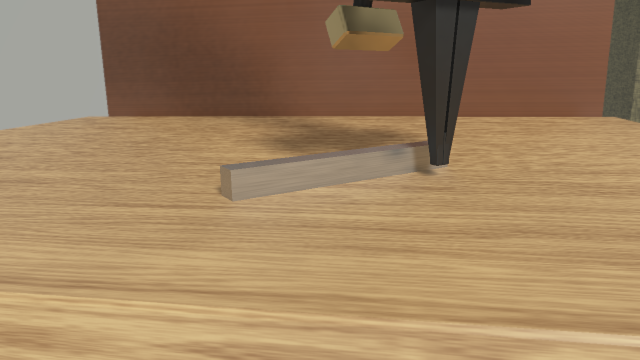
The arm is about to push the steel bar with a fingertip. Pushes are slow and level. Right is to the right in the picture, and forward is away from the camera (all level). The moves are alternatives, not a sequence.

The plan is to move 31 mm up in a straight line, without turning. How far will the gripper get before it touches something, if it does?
All the way

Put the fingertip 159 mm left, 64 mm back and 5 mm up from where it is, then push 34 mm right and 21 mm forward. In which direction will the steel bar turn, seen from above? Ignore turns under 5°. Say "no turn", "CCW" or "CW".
no turn

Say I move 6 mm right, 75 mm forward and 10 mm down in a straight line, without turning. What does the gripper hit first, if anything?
The steel bar

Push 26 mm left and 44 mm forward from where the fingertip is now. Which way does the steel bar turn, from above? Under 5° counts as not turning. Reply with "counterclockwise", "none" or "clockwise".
counterclockwise

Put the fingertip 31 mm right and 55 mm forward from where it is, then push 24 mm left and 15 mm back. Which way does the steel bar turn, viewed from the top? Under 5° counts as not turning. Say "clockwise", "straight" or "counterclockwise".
straight

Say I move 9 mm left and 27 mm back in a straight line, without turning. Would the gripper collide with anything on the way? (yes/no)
no
